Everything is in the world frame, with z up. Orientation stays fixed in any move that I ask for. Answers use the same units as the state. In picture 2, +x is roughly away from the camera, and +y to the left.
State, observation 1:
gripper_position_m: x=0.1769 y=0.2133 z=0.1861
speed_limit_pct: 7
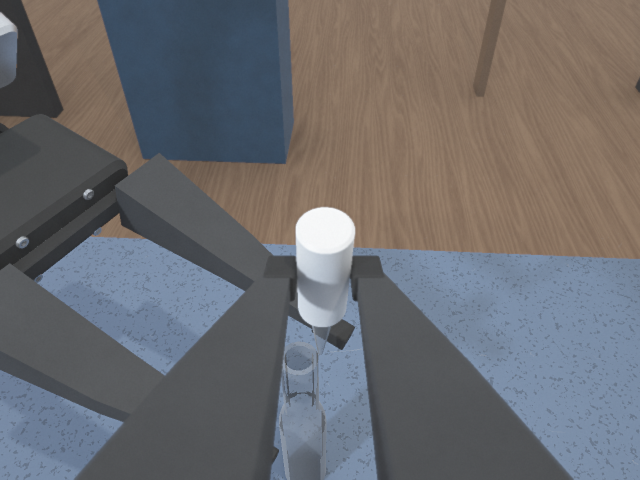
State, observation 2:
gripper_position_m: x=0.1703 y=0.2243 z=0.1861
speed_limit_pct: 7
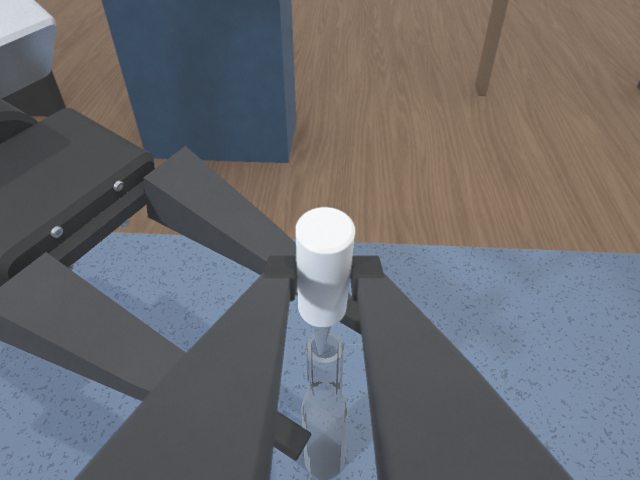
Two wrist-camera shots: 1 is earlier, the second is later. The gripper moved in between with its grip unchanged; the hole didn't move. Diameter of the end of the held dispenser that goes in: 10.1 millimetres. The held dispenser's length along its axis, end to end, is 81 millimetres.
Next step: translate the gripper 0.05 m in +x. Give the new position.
x=0.2203 y=0.2243 z=0.1861
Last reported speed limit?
7%
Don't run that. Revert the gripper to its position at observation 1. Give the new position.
x=0.1769 y=0.2133 z=0.1861
